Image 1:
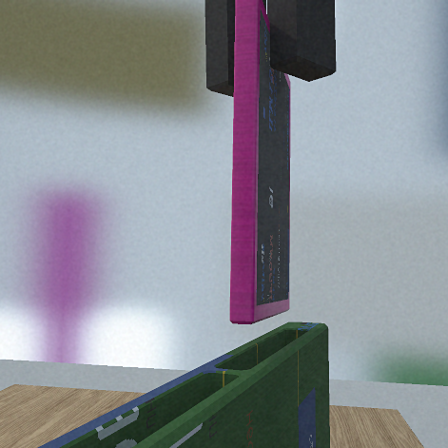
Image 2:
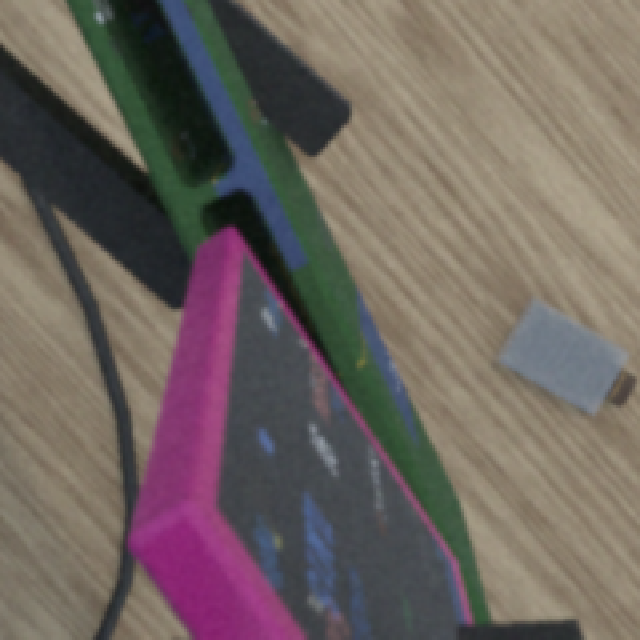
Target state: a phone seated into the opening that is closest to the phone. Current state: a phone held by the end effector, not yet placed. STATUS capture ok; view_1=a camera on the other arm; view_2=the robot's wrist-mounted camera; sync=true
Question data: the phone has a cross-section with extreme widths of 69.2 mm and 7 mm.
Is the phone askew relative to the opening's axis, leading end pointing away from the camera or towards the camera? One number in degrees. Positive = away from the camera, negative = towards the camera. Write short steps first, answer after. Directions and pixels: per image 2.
If it were straight, the phone would be seen about 18° from end-on
It's seen about 22° from end-on
Its back end leans 22 - 18 = 4° away from the camera, so its leading end points towards the camera
Answer: -4

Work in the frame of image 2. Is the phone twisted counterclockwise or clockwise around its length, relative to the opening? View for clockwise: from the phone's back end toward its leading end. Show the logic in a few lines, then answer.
Across its leading end, its midline runs from [316, 416] to [342, 399]
Matched to the opening, that would run from [315, 415] to [343, 401]
So it's rolled about 7° counterclockwise
Answer: counterclockwise

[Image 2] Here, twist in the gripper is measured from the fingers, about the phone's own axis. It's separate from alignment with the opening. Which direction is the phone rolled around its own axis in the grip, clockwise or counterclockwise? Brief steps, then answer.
Across its leading end, its midline runs from [316, 416] to [342, 399]
Square in the fingers, that would run from [313, 409] to [345, 407]
So it's rolled about 31° counterclockwise
Answer: counterclockwise
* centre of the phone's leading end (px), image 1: [265, 316]
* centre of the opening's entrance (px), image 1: [270, 344]
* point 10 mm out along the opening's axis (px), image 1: [270, 314]
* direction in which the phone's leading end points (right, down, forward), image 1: [-0.02, 0.99, -0.11]
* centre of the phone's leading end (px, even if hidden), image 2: [329, 408]
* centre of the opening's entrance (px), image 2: [311, 386]
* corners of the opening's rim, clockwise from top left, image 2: [194, 210], [246, 185], [427, 560], [375, 585]
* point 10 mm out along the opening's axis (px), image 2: [311, 406]
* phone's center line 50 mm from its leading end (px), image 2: [343, 559]
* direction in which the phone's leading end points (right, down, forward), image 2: [-0.10, -0.08, 0.99]
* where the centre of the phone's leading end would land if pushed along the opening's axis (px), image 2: [329, 390]
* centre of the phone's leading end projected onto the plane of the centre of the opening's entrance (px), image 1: [265, 343]

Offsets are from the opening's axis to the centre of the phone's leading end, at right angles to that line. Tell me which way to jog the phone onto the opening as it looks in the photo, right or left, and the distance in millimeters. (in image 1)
Right, 1.7 millimeters

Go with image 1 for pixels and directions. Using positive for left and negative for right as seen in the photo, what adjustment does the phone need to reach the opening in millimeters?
-1.7 mm
